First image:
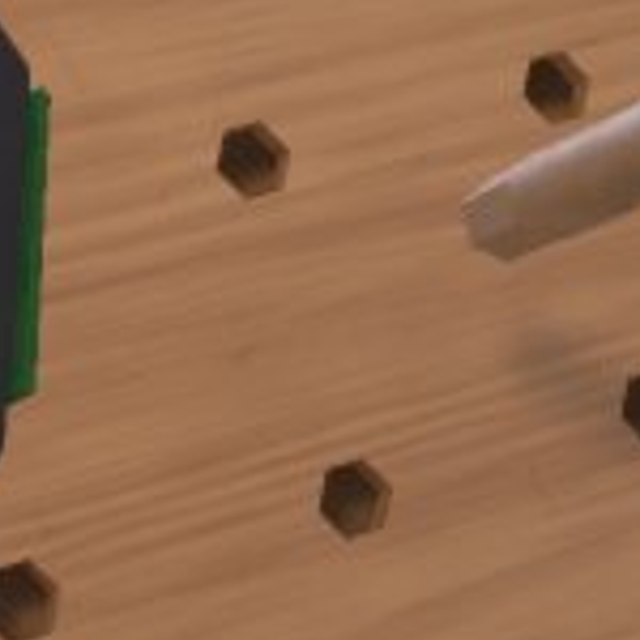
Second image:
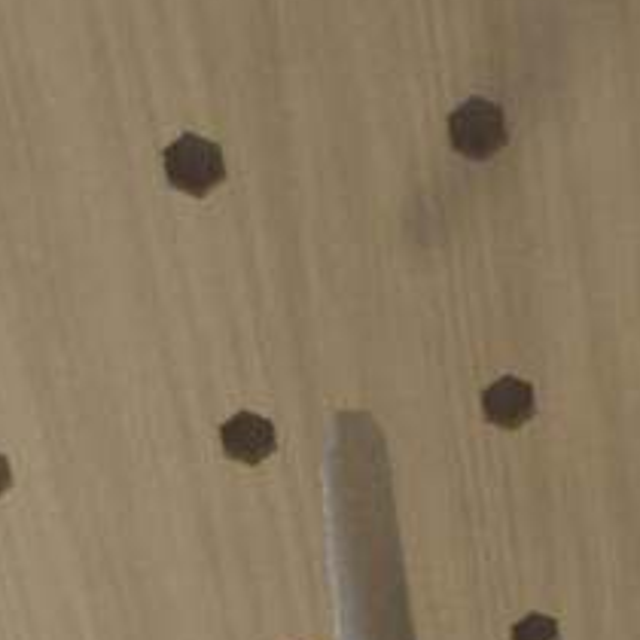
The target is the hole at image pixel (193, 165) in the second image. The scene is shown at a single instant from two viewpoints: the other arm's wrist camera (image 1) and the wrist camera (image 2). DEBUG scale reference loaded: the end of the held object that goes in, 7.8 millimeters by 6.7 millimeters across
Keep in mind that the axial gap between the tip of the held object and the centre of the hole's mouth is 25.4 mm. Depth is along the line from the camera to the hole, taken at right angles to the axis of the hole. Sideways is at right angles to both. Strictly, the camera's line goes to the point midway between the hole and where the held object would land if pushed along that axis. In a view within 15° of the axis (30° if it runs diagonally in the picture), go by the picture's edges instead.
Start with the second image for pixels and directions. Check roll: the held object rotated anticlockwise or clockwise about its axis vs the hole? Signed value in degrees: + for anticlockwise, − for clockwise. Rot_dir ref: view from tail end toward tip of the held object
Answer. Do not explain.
23
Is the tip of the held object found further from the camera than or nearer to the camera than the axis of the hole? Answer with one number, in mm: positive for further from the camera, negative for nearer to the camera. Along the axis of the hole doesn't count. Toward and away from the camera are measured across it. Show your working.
The second image: tip at (352, 435), hole at (193, 165)
The first image: tip at (496, 221), hole at (556, 87)
Let g be the gap along the axis, d the offset away from the second image's camera, and s the offset to the right in the second image
s ≈ 16.8 mm
In the second image it looks 27.8 mm out along the axis: 0.29 g + 0.95 d - 0.1 s = 27.8
In the first image it looks -10.2 mm out along the axis: 0.52 g - 0.8 d - 0.28 s = -10.2
Solving: g = 25.3 mm, d = 23.3 mm
Answer: 23.3
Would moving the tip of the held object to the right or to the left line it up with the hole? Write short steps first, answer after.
Tip at (352, 435), hole at (193, 165)
Gap along the axis ≈ 25.4 mm
Pushed straight in, it lands at (342, 353)
Its miss has a component of 138.6 px to the right
Scale that way ≈ 8.25 px/mm
Offset = 138.6 / 8.25 = 16.8 mm
Answer: Left
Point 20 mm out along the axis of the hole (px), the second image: (191, 220)
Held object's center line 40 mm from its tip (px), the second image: (371, 597)
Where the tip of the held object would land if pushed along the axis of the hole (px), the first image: (380, 273)
